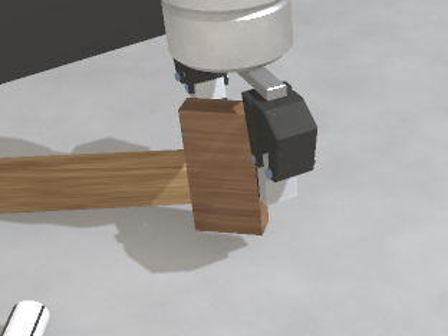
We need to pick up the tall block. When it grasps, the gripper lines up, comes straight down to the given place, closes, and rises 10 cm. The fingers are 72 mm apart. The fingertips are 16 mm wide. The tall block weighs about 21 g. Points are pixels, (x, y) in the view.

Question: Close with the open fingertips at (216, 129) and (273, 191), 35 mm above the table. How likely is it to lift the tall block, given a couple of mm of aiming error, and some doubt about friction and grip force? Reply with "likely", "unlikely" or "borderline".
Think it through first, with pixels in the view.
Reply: Way in: clear.
The fingers overlap it by 37 mm from their tips.
Width at the pads: 22 mm
Once gripped, the pads press on it head-on.
Weight: about 21 g
Center of mass: (225, 168), 13 mm horizontally from the middle of where it's gripped
The pads can hold that.
Answer: likely
